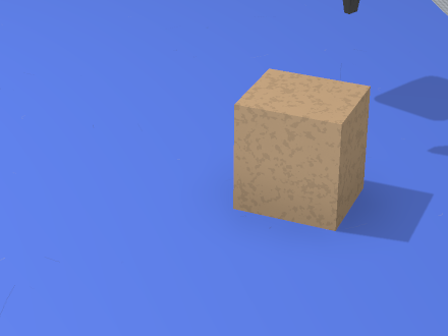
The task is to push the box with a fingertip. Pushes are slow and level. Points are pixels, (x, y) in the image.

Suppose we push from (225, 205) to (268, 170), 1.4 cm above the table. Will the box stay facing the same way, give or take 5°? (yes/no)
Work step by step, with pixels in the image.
In the image, it goes mostly right.
The center of mass is at (301, 147). Projected to the push's height, it's at (300, 177).
The push's line passes above the center of mass.
Pushing right, above the center of mass, turns it clockwise.
Answer: no
